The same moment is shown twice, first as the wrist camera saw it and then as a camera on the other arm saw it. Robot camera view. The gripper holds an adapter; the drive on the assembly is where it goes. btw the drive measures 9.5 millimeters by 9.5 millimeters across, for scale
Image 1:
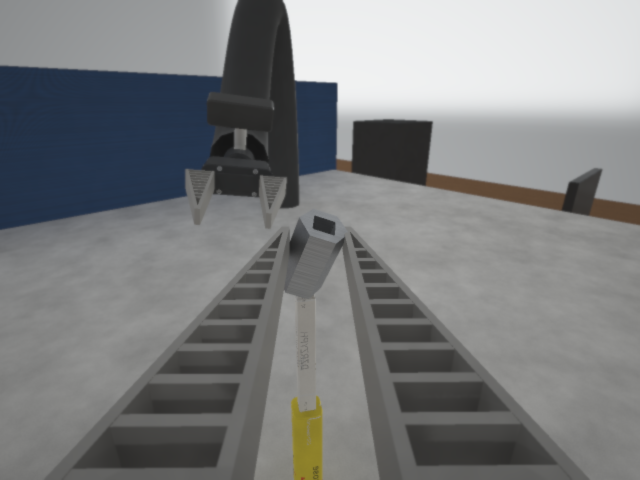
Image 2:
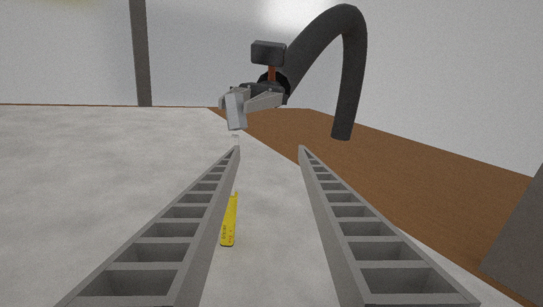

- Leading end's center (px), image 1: (299, 281)
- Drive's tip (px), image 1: (304, 292)
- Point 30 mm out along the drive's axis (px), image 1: (304, 235)
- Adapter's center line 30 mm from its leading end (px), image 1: (319, 236)
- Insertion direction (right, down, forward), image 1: [0.00, 0.93, 0.37]
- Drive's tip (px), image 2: (234, 135)
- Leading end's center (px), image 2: (238, 129)
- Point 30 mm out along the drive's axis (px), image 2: (236, 107)
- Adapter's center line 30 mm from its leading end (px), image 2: (233, 101)
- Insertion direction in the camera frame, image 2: [-0.13, 0.93, 0.35]
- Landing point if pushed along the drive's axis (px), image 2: (237, 135)
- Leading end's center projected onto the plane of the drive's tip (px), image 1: (299, 293)
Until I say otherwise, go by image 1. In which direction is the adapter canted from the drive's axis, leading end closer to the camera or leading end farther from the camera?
Farther
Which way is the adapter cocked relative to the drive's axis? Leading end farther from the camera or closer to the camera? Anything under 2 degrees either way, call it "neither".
Farther
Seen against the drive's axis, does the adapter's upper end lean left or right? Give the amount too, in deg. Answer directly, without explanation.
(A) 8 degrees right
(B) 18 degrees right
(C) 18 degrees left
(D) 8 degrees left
B
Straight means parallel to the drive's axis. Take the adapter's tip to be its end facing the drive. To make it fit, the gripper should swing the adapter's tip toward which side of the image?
Right
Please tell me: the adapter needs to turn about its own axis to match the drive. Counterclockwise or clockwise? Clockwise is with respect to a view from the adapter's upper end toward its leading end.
Counterclockwise
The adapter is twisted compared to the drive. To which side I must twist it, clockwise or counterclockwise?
Counterclockwise
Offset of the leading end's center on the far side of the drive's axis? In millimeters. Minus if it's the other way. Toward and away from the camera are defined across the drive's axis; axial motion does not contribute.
-1
